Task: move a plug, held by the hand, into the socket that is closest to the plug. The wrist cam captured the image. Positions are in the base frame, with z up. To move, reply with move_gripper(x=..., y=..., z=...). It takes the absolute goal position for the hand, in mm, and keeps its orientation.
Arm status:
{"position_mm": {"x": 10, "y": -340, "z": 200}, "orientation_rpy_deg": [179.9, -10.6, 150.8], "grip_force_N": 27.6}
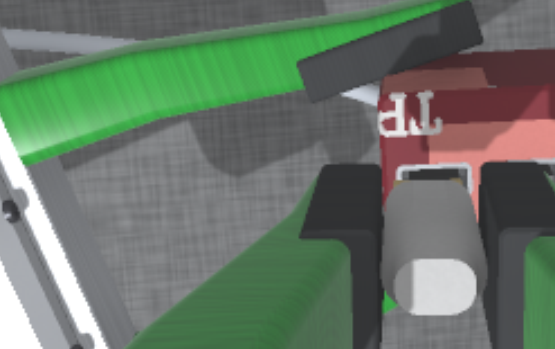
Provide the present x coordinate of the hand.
10 mm
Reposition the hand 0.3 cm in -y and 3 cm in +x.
move_gripper(x=40, y=-343, z=200)
